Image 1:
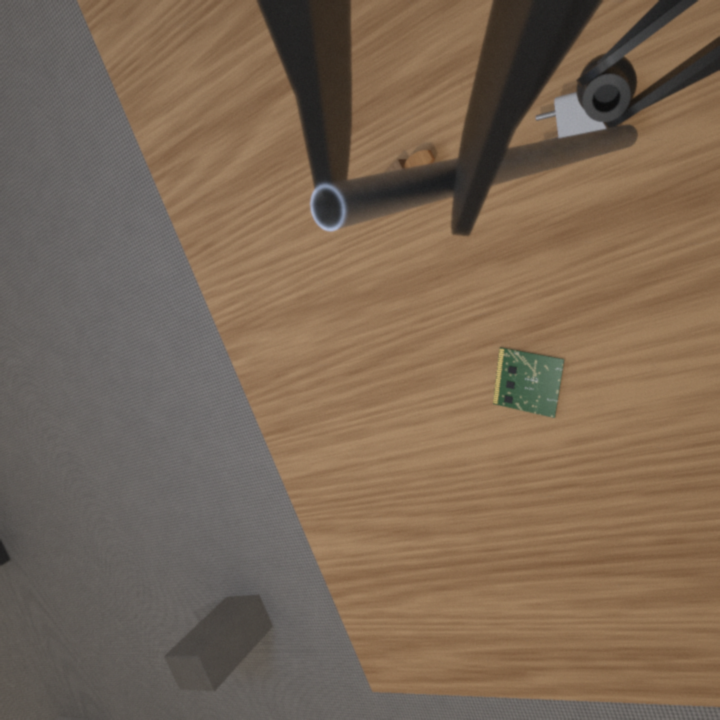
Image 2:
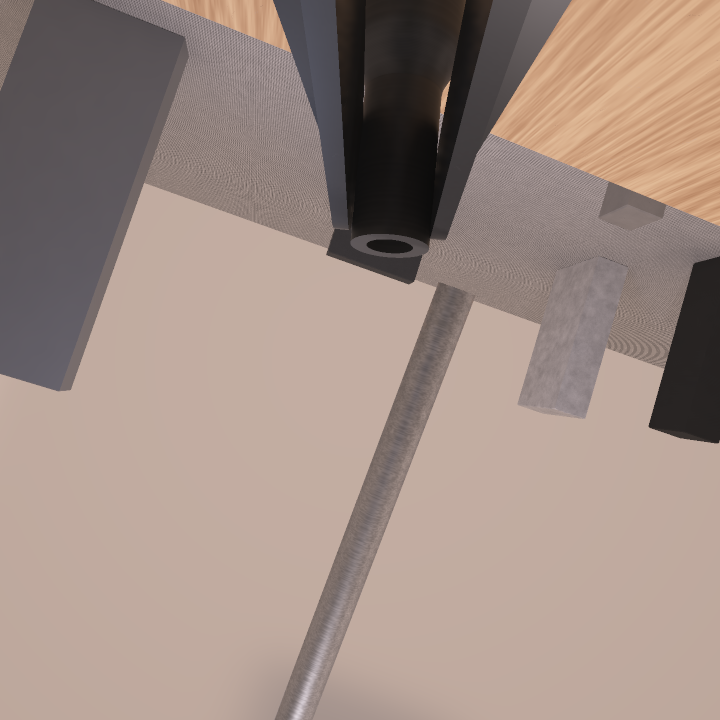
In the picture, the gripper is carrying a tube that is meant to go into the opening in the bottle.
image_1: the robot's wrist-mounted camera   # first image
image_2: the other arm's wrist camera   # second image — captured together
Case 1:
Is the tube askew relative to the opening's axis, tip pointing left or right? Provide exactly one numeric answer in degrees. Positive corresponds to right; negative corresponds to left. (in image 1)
+20

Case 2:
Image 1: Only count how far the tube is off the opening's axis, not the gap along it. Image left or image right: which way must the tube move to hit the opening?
Image left

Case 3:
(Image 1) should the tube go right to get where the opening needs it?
no

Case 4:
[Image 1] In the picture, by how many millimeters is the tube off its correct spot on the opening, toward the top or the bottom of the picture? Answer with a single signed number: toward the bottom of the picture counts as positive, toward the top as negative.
+11 mm

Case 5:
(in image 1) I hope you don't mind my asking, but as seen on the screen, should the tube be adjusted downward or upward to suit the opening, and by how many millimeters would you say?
Upward, 11 mm

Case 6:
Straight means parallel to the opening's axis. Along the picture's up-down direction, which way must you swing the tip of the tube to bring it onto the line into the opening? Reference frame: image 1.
Upward

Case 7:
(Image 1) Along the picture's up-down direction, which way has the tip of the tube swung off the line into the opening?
Downward

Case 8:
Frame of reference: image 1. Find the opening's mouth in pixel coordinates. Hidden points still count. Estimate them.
(606, 98)

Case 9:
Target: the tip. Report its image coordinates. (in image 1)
(626, 136)

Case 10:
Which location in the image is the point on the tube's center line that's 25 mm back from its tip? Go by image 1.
(599, 142)

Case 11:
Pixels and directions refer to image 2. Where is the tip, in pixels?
(457, 288)

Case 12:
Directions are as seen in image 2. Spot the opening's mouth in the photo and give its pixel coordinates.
(389, 246)

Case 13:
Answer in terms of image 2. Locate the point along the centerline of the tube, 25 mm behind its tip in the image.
(411, 408)

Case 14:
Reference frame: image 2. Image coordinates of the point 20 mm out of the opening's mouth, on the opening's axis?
(380, 349)

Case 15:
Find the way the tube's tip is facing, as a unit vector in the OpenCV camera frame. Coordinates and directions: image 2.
[0.34, -0.93, -0.13]

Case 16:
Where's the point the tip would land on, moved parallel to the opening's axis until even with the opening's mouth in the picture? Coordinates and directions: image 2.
(459, 253)

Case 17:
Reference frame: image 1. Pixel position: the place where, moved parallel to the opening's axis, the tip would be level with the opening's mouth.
(625, 133)

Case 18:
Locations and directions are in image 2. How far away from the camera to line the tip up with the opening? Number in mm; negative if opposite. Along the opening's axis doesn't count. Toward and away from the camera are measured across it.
-1
